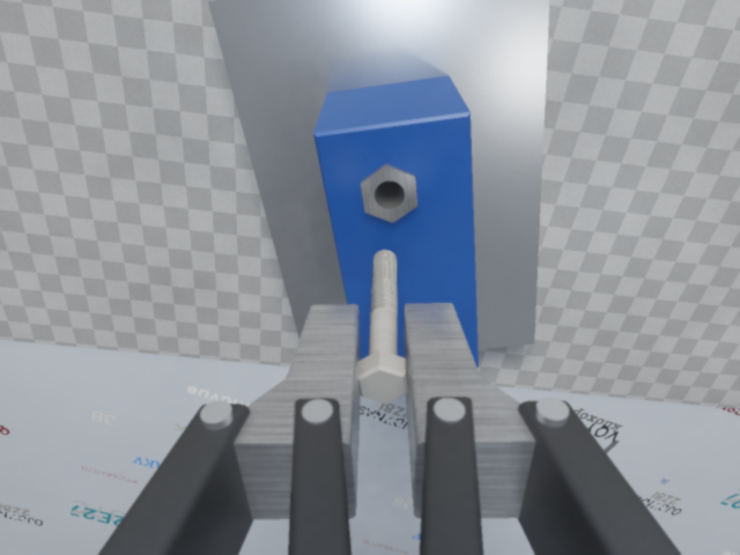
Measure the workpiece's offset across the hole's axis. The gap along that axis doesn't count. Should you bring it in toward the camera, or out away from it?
In toward the camera

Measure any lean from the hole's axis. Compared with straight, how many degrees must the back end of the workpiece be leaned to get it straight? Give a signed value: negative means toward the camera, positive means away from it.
-4°

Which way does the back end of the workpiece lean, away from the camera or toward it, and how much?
Away from the camera, 4 degrees.

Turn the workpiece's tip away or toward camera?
away

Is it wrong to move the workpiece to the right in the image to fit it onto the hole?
No

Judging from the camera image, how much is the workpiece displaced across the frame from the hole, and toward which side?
1.8 mm toward the left

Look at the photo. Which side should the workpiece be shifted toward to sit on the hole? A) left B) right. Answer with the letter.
B

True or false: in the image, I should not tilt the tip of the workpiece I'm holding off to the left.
False

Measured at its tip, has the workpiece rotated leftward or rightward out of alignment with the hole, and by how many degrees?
Rightward, 2°

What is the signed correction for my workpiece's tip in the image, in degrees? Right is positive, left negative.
-2°
